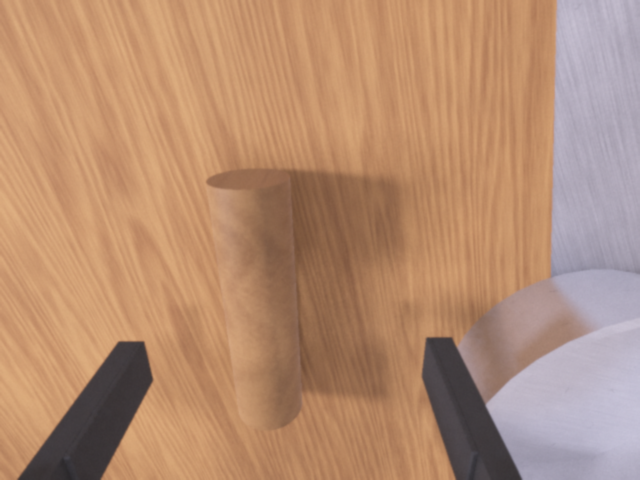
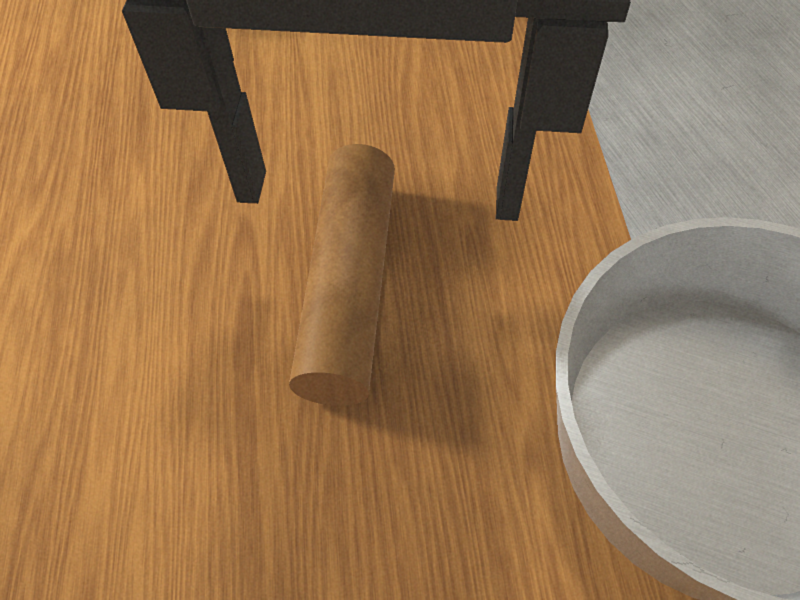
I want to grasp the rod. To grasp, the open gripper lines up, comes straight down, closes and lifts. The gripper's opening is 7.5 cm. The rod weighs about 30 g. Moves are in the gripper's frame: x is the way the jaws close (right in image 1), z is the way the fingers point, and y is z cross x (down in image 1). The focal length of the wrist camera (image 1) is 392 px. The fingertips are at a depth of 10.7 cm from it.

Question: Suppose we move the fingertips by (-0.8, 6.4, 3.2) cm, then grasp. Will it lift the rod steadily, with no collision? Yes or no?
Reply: No

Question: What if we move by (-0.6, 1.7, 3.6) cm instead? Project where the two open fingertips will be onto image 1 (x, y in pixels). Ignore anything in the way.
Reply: (181, 330) and (380, 327)

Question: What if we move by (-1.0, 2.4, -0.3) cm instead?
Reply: (129, 431) and (385, 428)

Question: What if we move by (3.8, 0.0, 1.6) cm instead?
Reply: (290, 324) and (531, 321)
